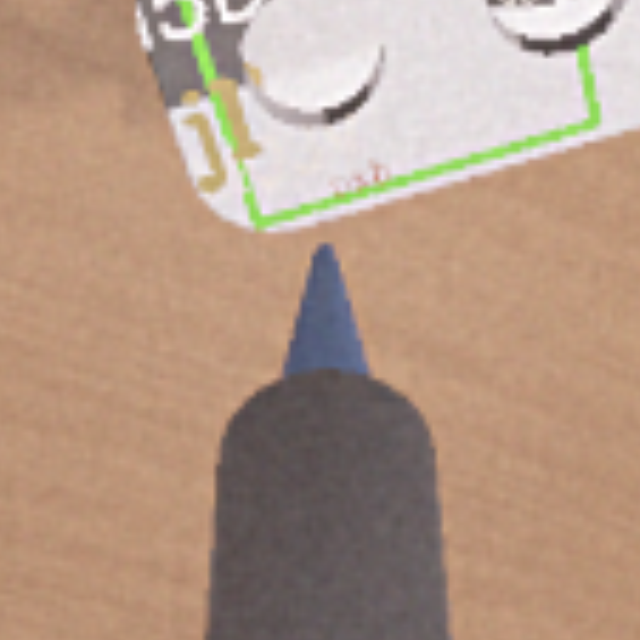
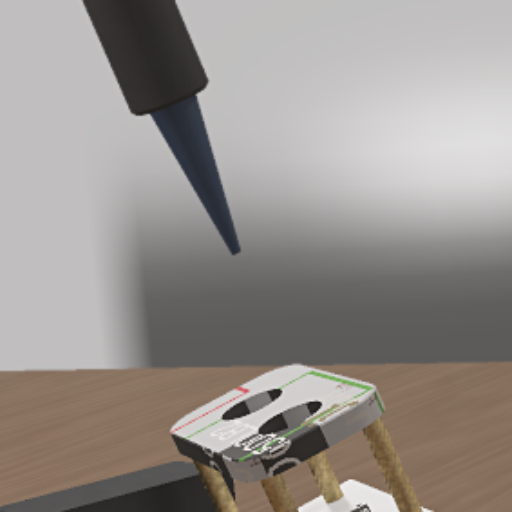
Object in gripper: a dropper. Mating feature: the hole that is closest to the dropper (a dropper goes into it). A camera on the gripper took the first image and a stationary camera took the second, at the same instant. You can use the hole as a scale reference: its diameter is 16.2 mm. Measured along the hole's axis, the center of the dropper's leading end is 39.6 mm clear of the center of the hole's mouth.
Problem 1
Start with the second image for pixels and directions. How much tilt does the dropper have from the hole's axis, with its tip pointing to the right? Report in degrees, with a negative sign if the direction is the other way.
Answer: -1
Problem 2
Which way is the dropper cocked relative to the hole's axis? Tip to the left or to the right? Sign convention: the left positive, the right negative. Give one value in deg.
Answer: 1
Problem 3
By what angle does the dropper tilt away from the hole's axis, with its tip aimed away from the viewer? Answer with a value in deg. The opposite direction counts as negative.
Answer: 2
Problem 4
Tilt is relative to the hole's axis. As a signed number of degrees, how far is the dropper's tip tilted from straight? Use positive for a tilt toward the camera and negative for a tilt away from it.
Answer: -2°
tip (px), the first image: (324, 254)
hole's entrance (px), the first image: (312, 58)
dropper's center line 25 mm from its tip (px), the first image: (325, 387)
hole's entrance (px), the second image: (289, 417)
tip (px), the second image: (236, 252)
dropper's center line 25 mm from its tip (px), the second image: (192, 149)
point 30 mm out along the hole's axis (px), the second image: (235, 300)
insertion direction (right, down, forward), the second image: [0.39, 0.88, 0.27]
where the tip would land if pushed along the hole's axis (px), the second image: (308, 409)
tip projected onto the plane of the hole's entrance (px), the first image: (313, 99)
